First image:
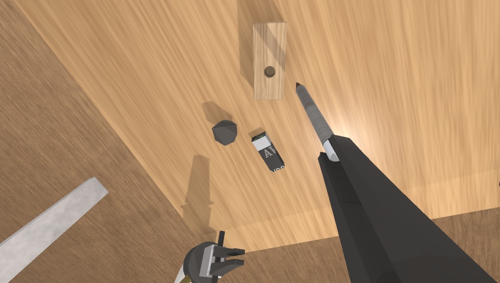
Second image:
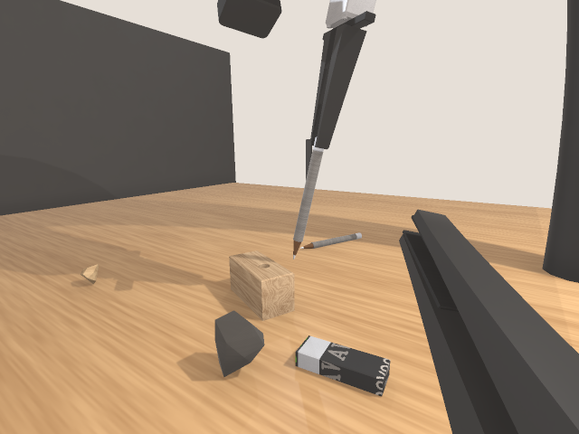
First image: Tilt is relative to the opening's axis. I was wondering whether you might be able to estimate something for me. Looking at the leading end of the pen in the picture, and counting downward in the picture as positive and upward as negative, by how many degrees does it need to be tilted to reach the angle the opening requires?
+9.7°
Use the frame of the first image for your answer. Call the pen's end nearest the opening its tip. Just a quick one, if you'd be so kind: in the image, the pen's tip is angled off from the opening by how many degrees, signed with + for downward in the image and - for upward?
-9.7°
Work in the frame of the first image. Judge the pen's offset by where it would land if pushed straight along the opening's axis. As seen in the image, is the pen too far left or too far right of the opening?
Too far right
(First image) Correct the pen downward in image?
No
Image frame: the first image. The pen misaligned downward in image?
Yes
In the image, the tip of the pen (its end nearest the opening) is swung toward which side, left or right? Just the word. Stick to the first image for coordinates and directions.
left
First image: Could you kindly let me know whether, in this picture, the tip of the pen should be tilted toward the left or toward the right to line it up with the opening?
The tip should be tilted toward the right.
